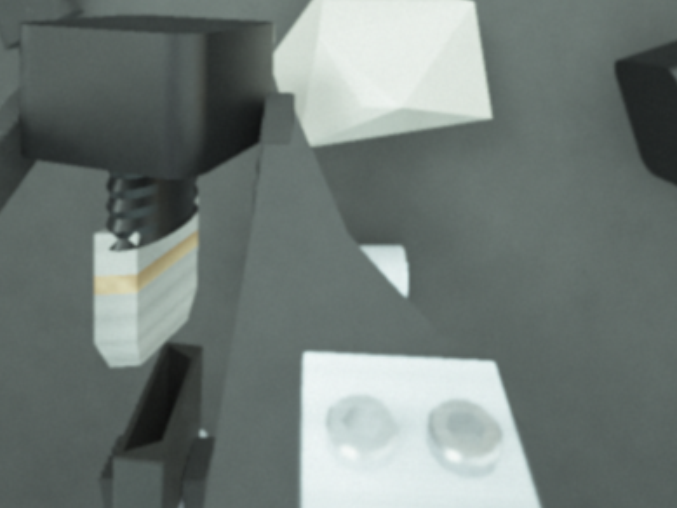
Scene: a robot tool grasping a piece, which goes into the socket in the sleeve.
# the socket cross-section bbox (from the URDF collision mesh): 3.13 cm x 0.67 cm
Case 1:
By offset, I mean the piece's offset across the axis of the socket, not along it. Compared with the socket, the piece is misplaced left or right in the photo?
Left
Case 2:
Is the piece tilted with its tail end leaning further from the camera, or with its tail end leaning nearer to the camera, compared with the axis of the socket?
Further
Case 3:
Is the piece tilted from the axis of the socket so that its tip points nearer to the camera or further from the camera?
Nearer
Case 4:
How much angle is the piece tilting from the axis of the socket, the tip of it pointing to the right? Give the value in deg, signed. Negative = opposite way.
0
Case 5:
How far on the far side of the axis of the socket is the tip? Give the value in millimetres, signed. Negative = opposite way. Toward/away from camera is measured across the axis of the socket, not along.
-2
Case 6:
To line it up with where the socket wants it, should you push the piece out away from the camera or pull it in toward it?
Push out
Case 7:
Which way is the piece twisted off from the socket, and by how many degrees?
Clockwise, 14°
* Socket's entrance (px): [163, 394]
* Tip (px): [154, 338]
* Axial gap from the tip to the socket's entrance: 15 mm
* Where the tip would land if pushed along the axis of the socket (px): [154, 401]
